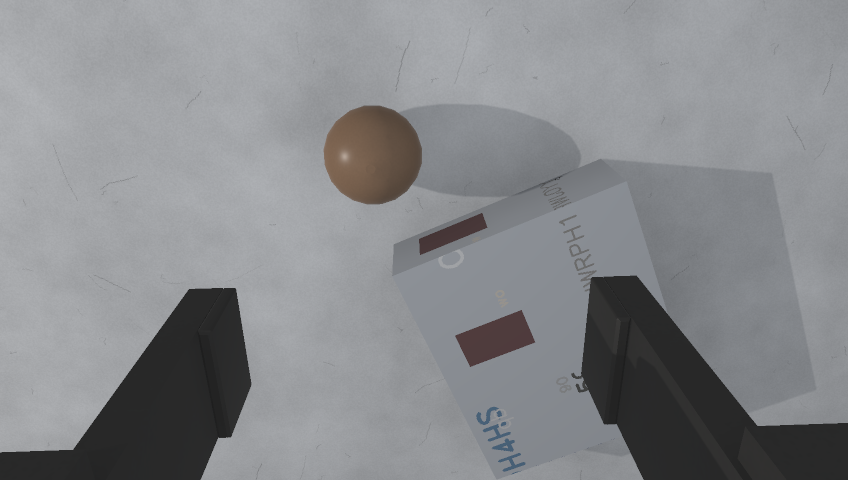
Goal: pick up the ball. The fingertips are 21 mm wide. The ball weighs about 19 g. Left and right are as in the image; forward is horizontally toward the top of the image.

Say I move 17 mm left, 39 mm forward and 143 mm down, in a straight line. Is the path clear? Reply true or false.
true

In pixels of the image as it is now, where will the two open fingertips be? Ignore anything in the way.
(281, 46) and (446, 42)

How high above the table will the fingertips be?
14 mm
